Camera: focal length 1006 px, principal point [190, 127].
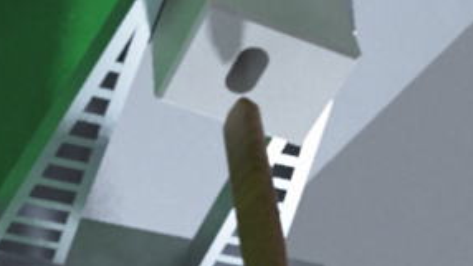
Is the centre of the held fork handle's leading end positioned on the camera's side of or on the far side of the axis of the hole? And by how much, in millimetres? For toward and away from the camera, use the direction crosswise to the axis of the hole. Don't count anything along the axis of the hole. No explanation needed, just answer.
4.1 mm to the far side
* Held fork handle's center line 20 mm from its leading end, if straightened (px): [250, 173]
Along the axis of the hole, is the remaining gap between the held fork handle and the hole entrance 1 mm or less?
No
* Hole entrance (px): [246, 70]
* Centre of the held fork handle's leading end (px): [238, 107]
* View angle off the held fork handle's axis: 37°
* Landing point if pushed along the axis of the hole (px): [235, 89]
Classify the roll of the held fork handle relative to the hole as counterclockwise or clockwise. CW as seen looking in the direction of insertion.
Clockwise
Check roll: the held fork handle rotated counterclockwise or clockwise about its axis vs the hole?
Clockwise
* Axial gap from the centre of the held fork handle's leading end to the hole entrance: 6.1 mm
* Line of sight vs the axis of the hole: 36°
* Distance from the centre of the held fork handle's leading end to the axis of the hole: 5.0 mm
